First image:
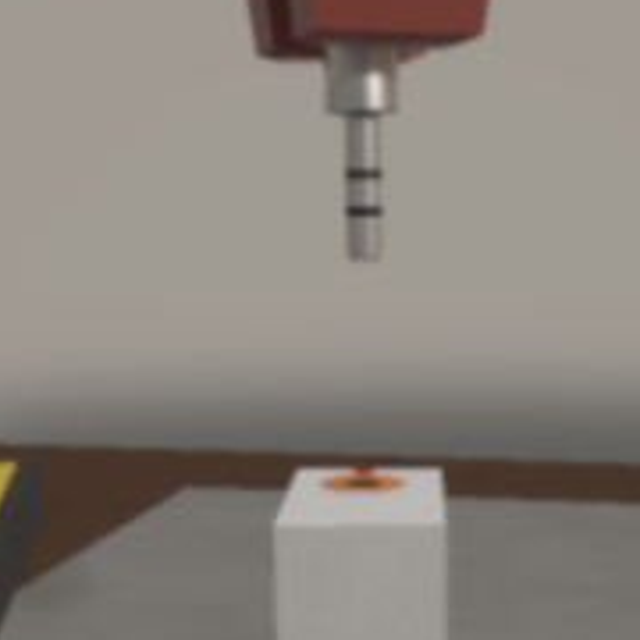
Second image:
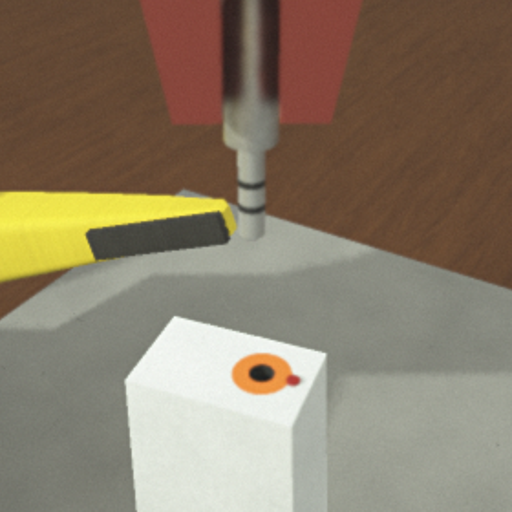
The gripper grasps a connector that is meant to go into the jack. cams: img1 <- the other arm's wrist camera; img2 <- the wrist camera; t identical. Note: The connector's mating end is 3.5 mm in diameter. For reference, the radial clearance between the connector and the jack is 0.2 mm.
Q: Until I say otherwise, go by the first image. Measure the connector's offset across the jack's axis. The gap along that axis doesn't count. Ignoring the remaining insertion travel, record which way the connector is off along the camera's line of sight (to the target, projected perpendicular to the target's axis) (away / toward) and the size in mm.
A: Toward, 0.6 mm
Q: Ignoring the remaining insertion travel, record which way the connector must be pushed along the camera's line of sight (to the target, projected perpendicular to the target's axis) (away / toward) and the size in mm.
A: Away, 0.6 mm
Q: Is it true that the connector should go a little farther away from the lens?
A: Yes
